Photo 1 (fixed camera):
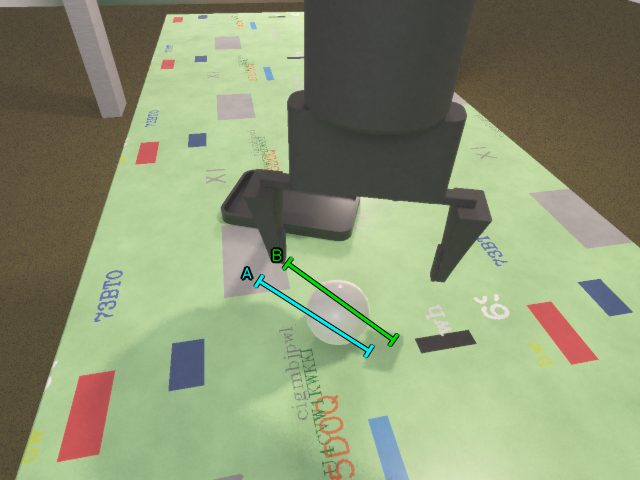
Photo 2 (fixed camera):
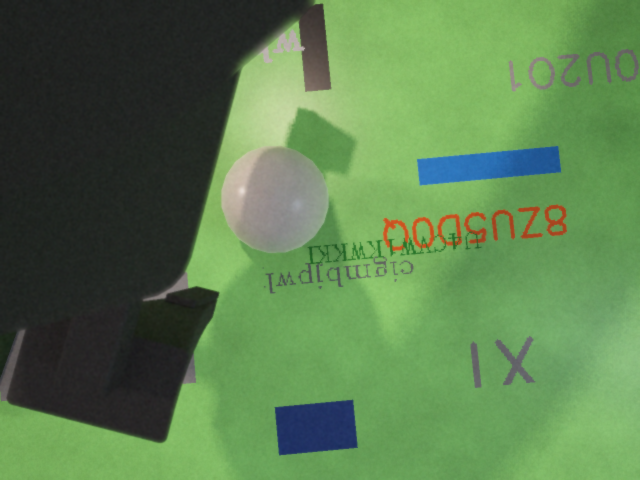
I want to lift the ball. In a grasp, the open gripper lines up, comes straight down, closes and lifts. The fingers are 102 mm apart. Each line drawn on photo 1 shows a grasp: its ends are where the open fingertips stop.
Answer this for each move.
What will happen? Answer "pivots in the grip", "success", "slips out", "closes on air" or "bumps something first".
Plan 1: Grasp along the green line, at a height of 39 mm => slips out
